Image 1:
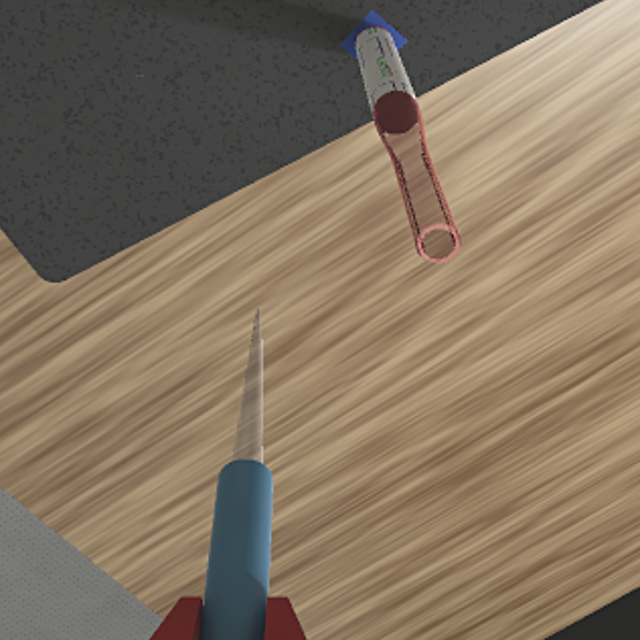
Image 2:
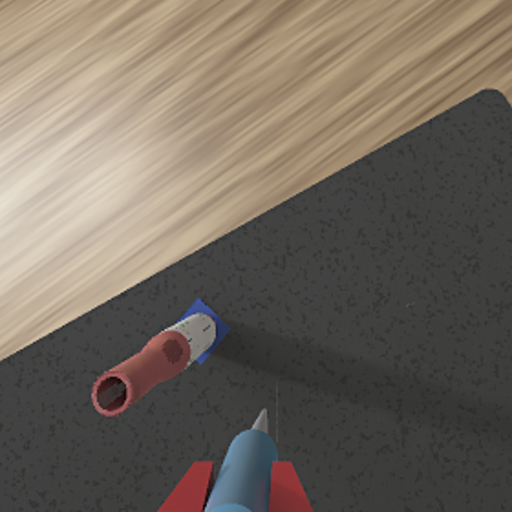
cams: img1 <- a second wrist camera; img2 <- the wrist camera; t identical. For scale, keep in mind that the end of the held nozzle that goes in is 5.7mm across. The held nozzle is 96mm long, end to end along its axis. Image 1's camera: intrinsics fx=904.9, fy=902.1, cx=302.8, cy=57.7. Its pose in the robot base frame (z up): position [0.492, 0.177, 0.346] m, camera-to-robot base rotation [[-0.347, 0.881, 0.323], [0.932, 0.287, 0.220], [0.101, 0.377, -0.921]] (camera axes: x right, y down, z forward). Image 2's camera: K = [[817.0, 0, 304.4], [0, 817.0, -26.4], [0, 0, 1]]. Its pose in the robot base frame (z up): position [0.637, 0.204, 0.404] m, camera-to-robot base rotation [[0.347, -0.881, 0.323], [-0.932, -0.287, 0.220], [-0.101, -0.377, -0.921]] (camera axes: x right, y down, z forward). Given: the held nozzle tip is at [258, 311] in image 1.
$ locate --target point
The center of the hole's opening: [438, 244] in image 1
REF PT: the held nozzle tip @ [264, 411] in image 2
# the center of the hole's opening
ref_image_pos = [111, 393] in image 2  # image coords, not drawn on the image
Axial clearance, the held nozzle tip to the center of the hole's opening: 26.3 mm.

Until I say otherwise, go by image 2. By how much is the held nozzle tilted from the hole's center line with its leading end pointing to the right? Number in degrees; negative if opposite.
-1
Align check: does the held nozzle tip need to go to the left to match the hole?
Yes
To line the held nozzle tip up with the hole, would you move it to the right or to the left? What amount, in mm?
43 mm left
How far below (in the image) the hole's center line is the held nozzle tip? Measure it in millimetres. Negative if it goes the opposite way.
-1
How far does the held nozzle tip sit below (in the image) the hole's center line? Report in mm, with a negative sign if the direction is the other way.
-1
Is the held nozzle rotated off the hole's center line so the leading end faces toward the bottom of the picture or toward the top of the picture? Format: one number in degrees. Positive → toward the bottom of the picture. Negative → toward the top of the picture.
1
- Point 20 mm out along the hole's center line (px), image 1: [453, 289]
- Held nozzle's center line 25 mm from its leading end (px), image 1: [252, 390]
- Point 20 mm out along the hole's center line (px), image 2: [91, 408]
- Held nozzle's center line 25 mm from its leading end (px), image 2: [259, 432]
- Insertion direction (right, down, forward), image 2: [0.02, 0.31, 0.95]
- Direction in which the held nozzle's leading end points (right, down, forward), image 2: [0.00, 0.33, 0.94]
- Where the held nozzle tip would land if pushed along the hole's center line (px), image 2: [271, 391]
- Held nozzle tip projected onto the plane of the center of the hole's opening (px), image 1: [261, 248]
